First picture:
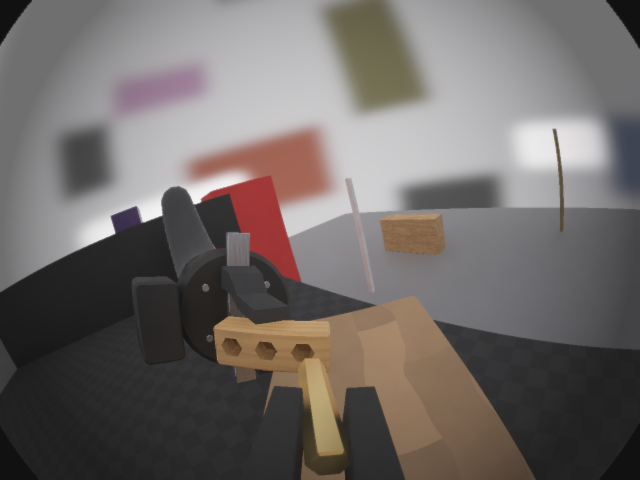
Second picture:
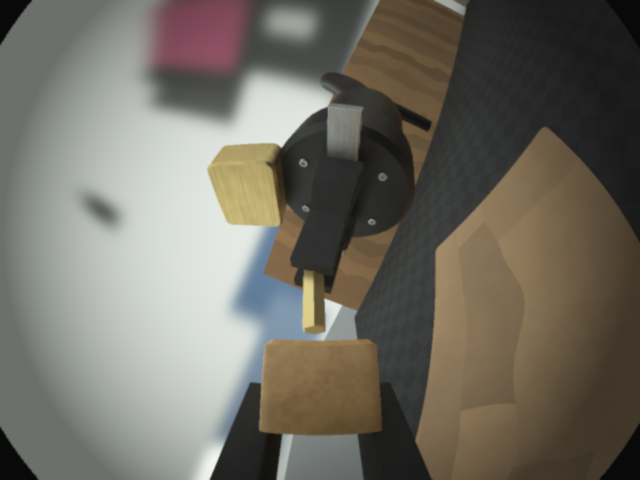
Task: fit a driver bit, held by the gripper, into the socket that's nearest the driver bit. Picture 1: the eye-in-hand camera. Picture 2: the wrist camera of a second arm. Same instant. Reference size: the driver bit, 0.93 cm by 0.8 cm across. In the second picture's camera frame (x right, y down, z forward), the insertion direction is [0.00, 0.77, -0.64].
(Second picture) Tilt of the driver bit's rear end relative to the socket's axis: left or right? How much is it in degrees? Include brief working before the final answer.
Leading end at (314, 330)
20 mm back along its center line: (313, 284)
If it were straight, that would be at (314, 281)
The difference has a component of 0.9 px left
At about 2.52 px/mm, that's 0.9 / 2.52 = 0.4 mm
Its rear end leans asin(0.4 / 20) = 1° that way, so its leading end points right
So: Left, 1°
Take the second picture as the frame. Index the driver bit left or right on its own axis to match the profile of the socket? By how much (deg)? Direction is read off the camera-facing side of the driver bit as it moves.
Right, 1°
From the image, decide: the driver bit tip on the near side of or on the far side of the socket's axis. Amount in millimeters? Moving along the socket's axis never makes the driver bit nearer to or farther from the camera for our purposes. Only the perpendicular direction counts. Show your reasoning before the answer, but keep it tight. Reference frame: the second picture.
The second picture: leading end at (314, 330), socket at (317, 367)
The first picture: leading end at (311, 367), socket at (302, 353)
Let g be the gap along the axis, d the offset away from the second picture's camera, and s the offset to the right in the second picture
s ≈ -1.1 mm
In the second picture it looks 13.3 mm out along the axis: 0.99 g - 0.12 d = 13.3
In the first picture it looks 3.9 mm across the axis (right is positive): 0.98 d + 0.2 s = 3.9
Solving: g = 13.9 mm, d = 4.2 mm
So: Far side, 4.2 mm
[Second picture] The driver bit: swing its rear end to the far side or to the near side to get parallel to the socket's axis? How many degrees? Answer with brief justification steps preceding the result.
Leading end at (314, 330)
20 mm back along its center line: (313, 284)
If it were straight, that would be at (314, 281)
The difference has a component of 3.0 px to the far side
At about 1.17 px/mm, that's 3.0 / 1.17 = 2.6 mm
Its rear end leans asin(2.6 / 20) = 7° that way, so its leading end points to the near side
So: Near side, 7°
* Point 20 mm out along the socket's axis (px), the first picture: (297, 379)
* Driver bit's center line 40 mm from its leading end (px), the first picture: (328, 455)
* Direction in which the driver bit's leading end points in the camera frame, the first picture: [-0.11, 0.07, 0.99]
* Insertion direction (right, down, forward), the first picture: [0.02, 0.05, 1.00]
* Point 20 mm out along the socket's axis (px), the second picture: (317, 310)
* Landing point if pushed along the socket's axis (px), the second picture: (314, 368)
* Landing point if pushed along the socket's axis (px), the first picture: (313, 351)
